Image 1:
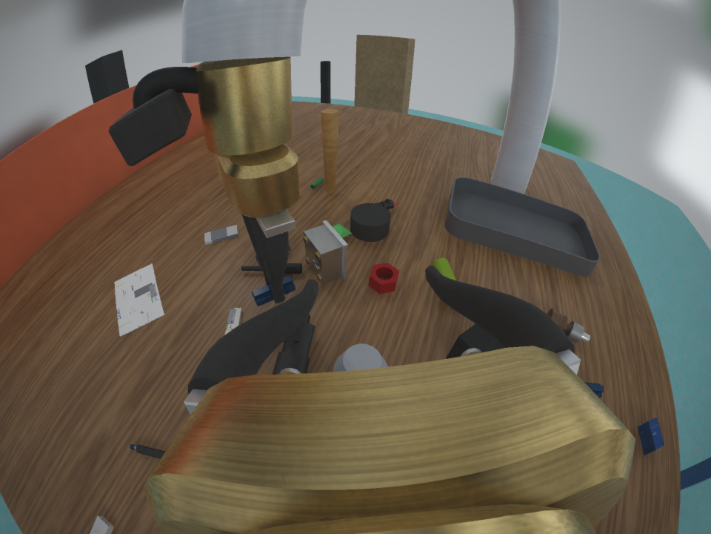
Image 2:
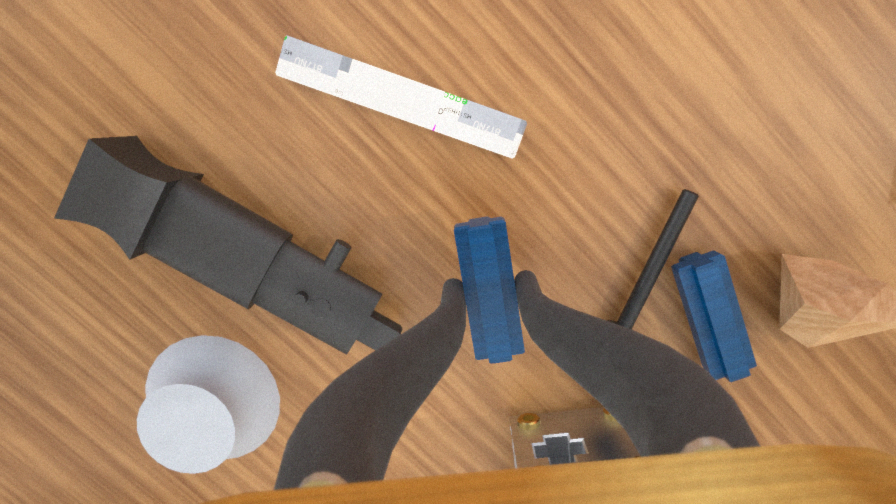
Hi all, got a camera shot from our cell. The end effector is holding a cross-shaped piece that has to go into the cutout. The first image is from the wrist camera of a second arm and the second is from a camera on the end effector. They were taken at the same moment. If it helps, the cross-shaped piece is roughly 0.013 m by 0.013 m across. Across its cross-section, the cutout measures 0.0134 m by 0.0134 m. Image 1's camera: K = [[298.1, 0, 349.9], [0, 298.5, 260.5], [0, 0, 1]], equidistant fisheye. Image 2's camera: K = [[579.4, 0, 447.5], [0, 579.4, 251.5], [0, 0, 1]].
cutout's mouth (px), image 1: (315, 261)
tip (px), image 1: (292, 282)
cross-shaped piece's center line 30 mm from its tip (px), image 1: (260, 296)
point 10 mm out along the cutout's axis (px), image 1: (306, 265)
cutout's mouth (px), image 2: (559, 448)
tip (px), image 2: (499, 353)
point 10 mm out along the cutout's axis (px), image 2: (556, 415)
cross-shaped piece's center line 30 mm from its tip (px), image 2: (482, 243)
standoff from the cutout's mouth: 29.3 mm
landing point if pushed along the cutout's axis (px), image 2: (511, 451)
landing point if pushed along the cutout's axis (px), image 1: (322, 270)

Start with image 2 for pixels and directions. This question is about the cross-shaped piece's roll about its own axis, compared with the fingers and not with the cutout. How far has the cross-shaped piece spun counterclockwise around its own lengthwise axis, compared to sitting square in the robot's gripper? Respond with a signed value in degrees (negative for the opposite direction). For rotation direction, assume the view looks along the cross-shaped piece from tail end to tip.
0

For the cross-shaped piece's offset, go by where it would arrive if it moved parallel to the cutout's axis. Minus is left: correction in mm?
13.3 mm

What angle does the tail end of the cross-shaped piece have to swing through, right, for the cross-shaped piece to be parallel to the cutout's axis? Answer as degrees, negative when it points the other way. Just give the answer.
+2
